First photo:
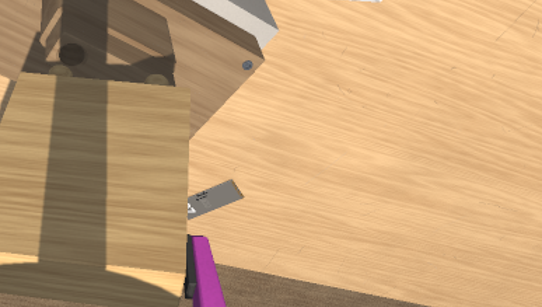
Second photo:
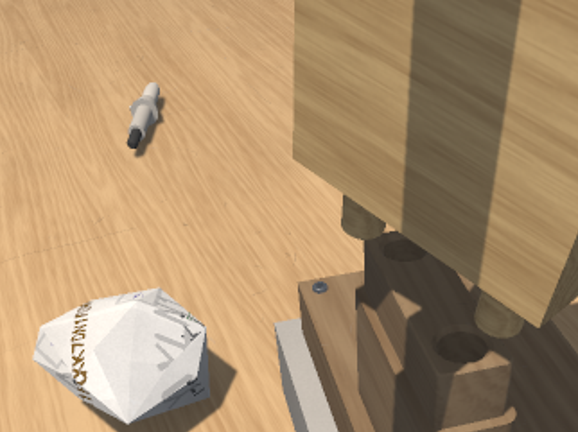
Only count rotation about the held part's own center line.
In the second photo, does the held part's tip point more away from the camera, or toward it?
Away
